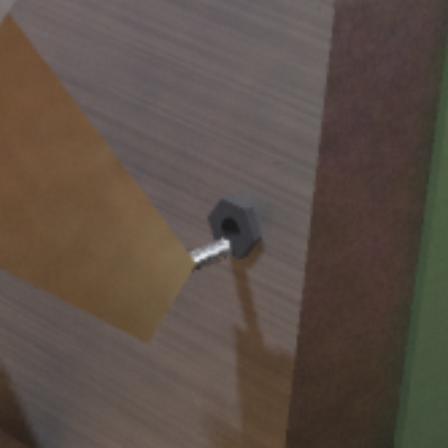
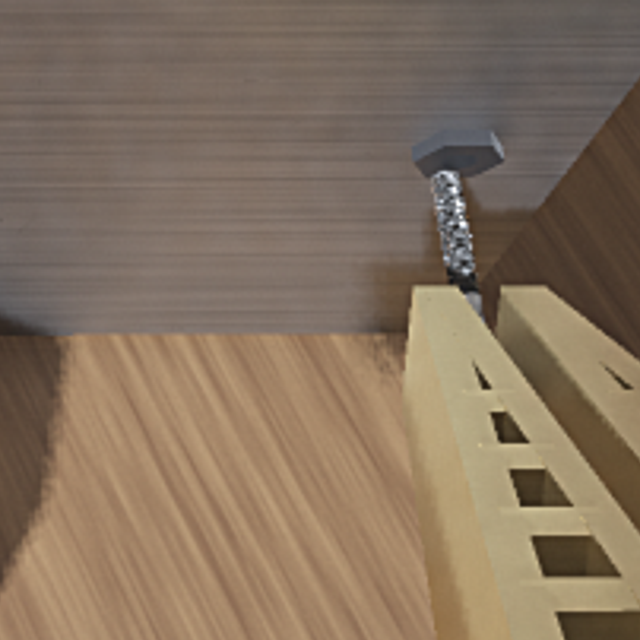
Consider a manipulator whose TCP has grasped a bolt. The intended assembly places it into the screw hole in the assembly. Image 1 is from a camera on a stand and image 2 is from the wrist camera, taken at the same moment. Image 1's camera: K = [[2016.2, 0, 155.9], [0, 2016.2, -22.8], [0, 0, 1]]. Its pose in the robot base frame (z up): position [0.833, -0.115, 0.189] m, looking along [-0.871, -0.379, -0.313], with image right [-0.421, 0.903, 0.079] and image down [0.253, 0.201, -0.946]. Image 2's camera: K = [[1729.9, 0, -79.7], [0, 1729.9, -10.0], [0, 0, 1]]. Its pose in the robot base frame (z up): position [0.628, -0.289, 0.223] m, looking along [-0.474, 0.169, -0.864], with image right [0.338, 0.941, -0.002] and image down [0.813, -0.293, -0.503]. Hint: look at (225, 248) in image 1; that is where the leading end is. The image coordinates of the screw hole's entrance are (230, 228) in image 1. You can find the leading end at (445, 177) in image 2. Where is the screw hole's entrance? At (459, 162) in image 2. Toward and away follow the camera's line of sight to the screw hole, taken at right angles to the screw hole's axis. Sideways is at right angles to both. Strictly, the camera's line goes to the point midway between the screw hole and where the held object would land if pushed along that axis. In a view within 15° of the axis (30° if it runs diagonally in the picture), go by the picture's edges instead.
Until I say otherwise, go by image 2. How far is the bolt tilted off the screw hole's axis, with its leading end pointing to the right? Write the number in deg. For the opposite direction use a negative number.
0
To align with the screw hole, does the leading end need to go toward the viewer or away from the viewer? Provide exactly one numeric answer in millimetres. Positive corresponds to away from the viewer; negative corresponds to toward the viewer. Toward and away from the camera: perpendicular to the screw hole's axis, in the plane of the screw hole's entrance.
-3.1
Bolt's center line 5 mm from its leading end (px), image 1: (202, 257)
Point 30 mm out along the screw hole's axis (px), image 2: (510, 452)
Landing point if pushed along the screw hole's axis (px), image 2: (444, 175)
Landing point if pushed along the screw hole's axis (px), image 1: (225, 248)
